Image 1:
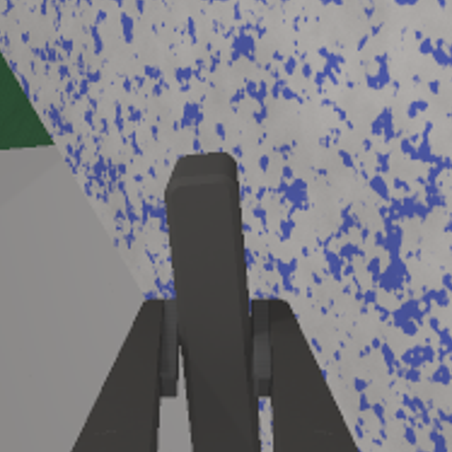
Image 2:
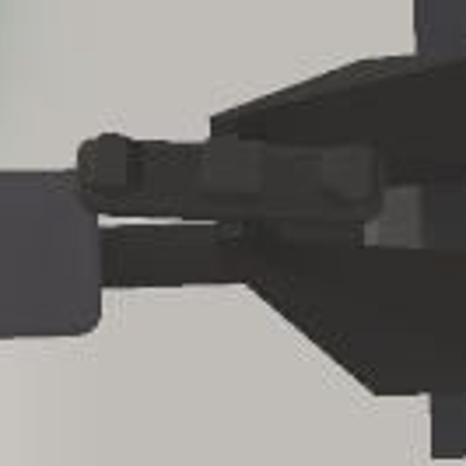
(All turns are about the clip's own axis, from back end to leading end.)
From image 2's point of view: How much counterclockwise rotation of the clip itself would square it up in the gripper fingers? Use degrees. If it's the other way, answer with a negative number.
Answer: 5.6
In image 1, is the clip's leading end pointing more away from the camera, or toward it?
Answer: Away
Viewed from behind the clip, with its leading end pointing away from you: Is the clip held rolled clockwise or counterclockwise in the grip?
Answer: Counterclockwise
